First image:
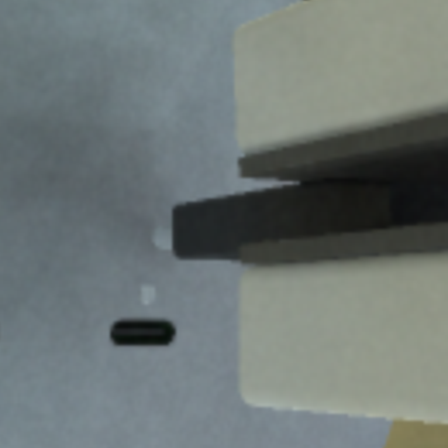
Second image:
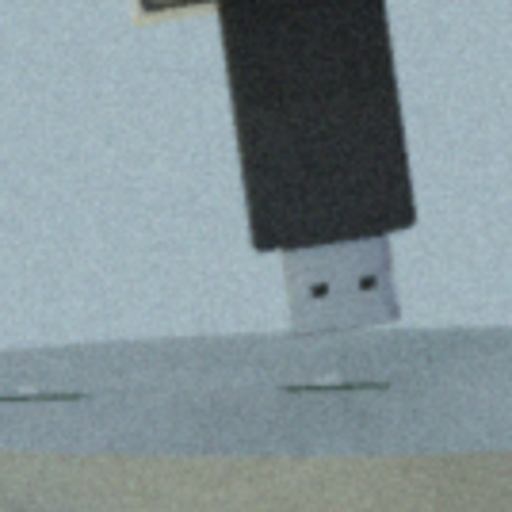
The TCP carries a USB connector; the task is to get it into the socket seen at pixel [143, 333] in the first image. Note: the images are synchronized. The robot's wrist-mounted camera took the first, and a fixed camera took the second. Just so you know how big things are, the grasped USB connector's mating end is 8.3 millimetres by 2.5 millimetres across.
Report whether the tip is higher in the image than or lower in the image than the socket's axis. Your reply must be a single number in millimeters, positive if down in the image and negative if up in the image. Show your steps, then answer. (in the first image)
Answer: Tip at [185, 238], socket at [143, 333]
Gap along the axis ≈ 3.3 mm
Pushed straight in, it lands at [166, 236]
Its miss has a component of 99.1 px up in the image
Scale that way ≈ 9.36 px/mm
Offset = 99.1 / 9.36 = 10.6 mm
=> -10.6
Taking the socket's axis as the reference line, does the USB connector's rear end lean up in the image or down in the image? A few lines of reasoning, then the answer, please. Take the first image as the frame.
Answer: Tip at [185, 238]
30 mm back along its center line: [368, 215]
If it were straight, that would be at [397, 262]
The difference has a component of 39.8 px up in the image
At about 11.77 px/mm, that's 39.8 / 11.77 = 3.4 mm
Its rear end leans asin(3.4 / 30) = 7° that way, so its tip points down in the image
=> Up
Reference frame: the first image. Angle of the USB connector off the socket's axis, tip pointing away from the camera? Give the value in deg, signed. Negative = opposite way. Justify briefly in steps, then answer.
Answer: If it were straight, the USB connector would be seen about 38° from end-on
It's seen about 31° from end-on
Its rear end leans 38 - 31 = 7° toward the camera, so its tip points away from the camera
=> 7
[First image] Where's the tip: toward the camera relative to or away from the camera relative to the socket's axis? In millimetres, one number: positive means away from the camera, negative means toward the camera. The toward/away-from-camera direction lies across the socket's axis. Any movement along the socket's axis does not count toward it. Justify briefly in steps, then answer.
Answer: The first image: tip at [185, 238], socket at [143, 333]
The second image: tip at [347, 329], socket at [335, 387]
Let g be the gap along the axis, d the offset away from the first image's camera, and s the offset downward in the first image
s ≈ -10.6 mm
In the first image it looks 2.3 mm out along the axis: 0.6 g + 0.8 d + 0.05 s = 2.3
In the second image it looks 4.5 mm out along the axis: 0.99 g - 0.11 s = 4.5
Solving: g = 3.4 mm, d = 1.0 mm
=> 1.0
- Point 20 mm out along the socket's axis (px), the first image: [267, 360]
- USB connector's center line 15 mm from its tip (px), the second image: [320, 139]
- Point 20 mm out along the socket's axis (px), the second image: [334, 122]
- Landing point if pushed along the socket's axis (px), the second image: [348, 372]
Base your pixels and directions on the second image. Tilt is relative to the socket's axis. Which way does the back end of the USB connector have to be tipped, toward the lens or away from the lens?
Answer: Toward the lens
